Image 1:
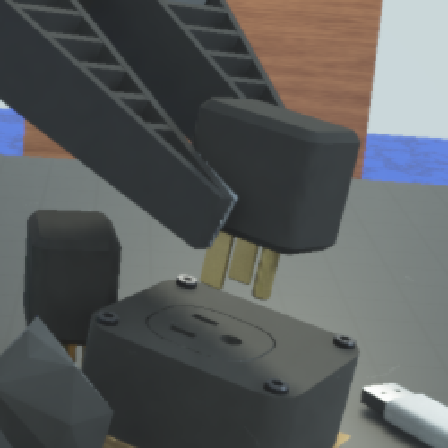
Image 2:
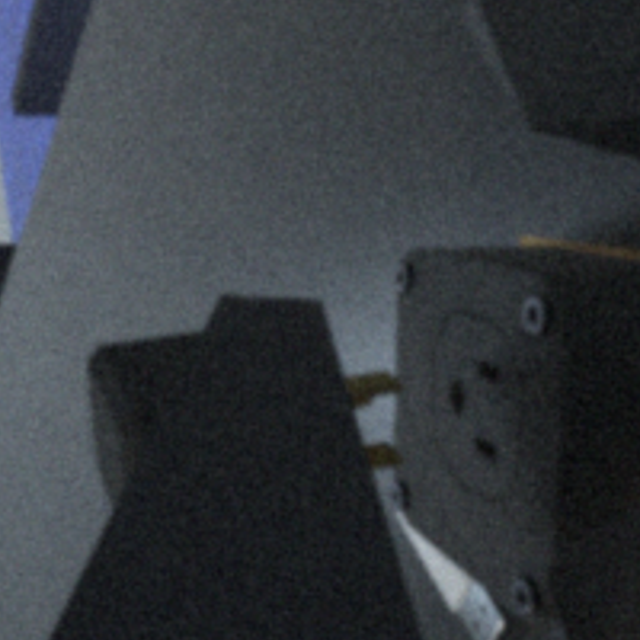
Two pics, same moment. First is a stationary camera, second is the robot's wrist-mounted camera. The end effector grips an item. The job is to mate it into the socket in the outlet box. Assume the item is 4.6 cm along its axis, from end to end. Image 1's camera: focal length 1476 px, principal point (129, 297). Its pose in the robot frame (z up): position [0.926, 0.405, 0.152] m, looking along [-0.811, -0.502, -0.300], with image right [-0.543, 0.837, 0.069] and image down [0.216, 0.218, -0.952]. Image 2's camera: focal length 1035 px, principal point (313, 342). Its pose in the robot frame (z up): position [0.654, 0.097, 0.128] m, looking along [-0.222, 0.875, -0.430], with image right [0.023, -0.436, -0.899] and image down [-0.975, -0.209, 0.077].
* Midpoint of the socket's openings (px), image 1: (210, 332)
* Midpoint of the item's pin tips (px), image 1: (241, 290)
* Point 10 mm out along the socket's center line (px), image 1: (218, 296)
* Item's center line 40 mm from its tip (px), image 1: (277, 137)
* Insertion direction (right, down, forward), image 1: [-0.18, 0.92, 0.36]
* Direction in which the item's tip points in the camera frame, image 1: [-0.20, 0.94, 0.28]
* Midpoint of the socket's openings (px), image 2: (472, 404)
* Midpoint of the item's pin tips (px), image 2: (383, 405)
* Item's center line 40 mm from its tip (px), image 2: (144, 447)
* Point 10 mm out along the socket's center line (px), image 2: (417, 408)
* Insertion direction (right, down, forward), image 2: [0.95, -0.05, 0.31]
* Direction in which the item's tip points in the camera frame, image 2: [0.94, -0.14, 0.32]
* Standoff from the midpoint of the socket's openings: 13.7 mm
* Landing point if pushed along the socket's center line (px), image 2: (458, 399)
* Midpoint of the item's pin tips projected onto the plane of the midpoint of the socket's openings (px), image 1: (230, 339)

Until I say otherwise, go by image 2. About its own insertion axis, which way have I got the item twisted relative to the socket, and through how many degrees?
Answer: Clockwise, through 9 degrees.

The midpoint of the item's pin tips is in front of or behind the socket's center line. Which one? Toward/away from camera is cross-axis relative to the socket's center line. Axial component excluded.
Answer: Behind

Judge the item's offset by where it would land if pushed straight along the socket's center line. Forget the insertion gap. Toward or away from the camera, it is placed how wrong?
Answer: Too far away from the camera

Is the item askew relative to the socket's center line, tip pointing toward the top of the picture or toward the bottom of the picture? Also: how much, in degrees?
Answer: Up, 5°

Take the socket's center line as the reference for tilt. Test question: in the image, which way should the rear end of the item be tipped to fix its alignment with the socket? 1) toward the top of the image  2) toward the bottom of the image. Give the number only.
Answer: 1

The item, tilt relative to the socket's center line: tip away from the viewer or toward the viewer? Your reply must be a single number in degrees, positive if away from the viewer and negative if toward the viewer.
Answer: 0
